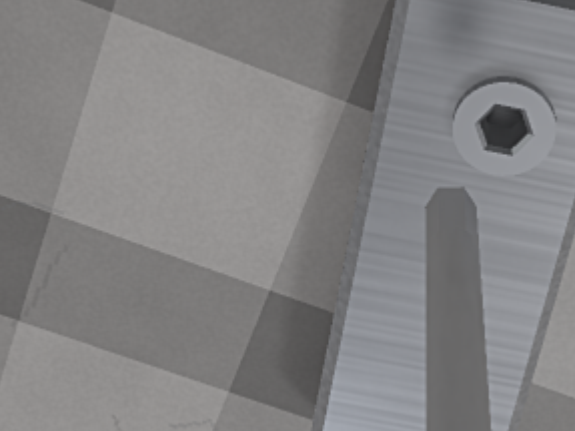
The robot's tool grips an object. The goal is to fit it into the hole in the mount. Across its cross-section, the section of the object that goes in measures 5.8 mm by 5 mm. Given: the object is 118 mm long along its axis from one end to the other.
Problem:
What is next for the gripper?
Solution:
Swing the object's tail end 3 deg to the left, pivoting on its leading end. Twist it 12 deg clockwise, as seen from its tail end. Shift the object 6 mm to the right and 2 mm further from the camera. Then push it straight in.
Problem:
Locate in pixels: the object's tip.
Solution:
x=450, y=204
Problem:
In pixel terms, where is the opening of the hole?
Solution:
x=504, y=130
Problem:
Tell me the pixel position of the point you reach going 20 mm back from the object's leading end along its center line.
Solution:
x=454, y=302
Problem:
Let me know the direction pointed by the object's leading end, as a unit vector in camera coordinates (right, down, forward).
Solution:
[-0.03, -0.52, 0.86]
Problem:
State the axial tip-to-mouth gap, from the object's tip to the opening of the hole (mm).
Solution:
24
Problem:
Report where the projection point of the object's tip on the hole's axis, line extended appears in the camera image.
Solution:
x=504, y=221
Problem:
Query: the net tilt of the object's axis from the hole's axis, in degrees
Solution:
3
